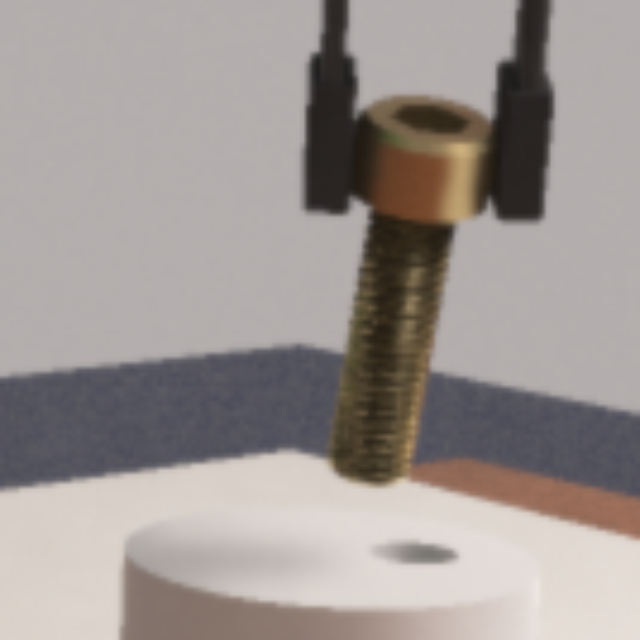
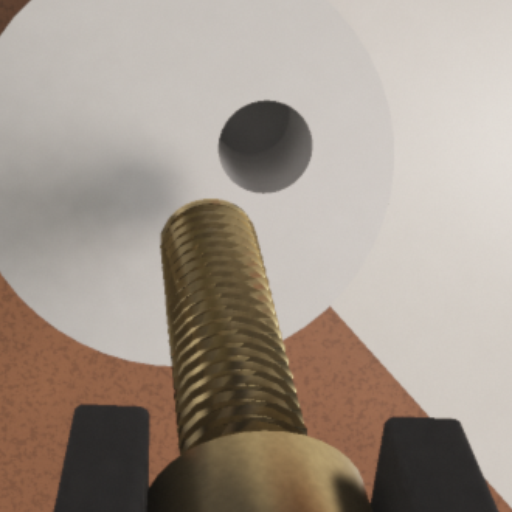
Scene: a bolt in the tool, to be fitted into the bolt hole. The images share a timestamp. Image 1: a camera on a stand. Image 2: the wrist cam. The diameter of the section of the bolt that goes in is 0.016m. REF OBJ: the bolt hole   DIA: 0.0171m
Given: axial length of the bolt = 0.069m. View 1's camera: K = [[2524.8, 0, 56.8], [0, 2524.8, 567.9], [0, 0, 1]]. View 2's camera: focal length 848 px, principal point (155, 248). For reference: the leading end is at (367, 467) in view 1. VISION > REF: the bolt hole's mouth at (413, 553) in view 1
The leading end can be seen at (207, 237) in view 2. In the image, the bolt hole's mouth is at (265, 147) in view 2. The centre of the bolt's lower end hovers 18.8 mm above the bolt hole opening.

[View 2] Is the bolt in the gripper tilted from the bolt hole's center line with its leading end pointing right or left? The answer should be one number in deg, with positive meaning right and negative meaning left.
-5

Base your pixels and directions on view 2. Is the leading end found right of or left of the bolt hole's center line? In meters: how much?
0.0106 m left

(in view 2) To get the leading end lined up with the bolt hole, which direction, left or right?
Right

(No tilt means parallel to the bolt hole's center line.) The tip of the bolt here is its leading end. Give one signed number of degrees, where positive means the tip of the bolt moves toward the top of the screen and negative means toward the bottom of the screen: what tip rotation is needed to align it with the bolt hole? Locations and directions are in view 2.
-17

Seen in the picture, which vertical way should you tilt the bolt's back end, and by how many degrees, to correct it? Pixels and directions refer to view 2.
Up, 17°

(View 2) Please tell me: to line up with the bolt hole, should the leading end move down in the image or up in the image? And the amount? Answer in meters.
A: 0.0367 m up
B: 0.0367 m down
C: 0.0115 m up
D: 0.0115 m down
C

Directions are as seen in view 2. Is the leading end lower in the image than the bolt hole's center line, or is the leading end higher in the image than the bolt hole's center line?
Lower
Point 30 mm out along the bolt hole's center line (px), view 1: (424, 399)
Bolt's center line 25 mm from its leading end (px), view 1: (389, 346)
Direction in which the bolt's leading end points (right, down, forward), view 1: [-0.09, 0.85, 0.52]
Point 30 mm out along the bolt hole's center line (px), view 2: (281, 184)
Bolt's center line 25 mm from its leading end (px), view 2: (224, 335)
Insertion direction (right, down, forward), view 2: [0.04, -0.30, 0.95]
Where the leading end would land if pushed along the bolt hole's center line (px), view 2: (205, 208)
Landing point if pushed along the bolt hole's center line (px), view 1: (361, 565)

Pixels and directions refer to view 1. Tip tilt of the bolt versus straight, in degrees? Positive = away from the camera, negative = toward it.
+17°

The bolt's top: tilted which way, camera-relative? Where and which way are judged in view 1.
Toward the camera.

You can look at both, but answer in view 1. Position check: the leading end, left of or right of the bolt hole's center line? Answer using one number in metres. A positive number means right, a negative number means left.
-0.0097

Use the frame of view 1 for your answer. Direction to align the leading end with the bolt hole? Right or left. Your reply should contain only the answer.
Right
